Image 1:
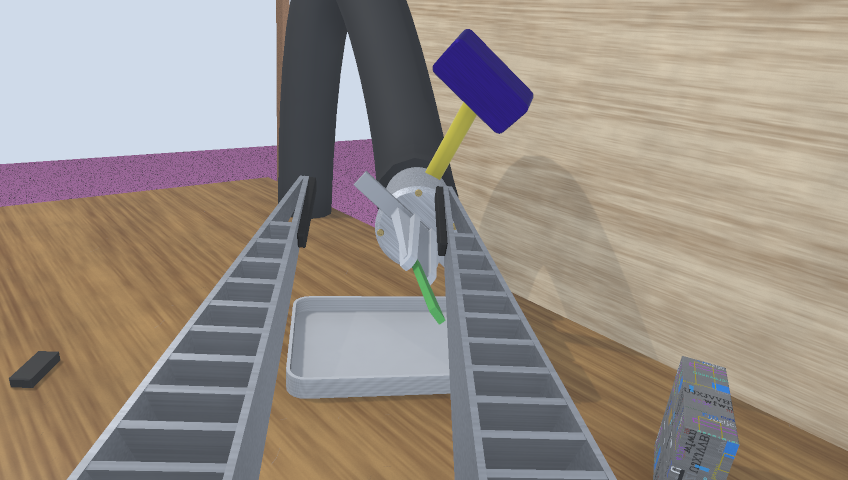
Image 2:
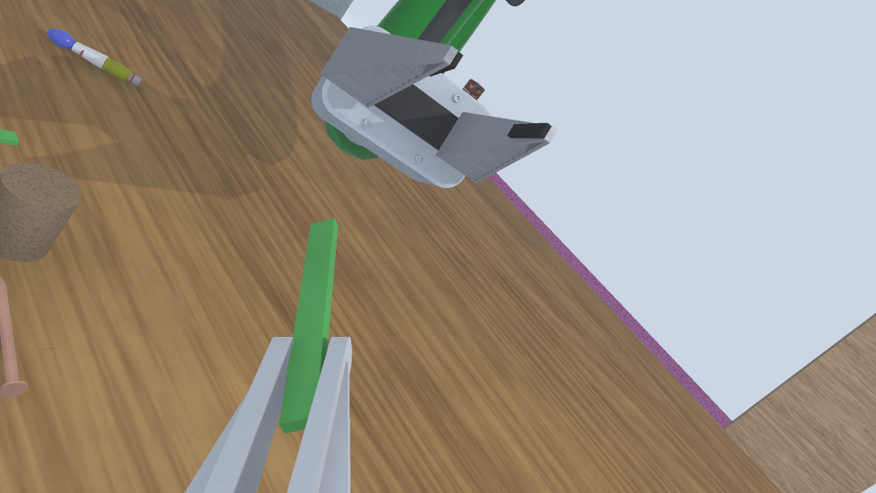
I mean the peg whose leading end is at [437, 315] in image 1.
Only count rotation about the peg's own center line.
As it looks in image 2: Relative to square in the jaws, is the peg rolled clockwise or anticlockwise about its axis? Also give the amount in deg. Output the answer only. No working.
12 deg anticlockwise

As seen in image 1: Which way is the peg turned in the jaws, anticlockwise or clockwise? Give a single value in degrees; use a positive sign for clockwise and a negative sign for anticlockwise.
12

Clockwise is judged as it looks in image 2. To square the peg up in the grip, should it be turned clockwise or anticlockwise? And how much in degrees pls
12 deg clockwise

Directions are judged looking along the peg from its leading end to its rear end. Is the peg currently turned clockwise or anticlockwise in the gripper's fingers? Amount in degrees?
12 deg clockwise
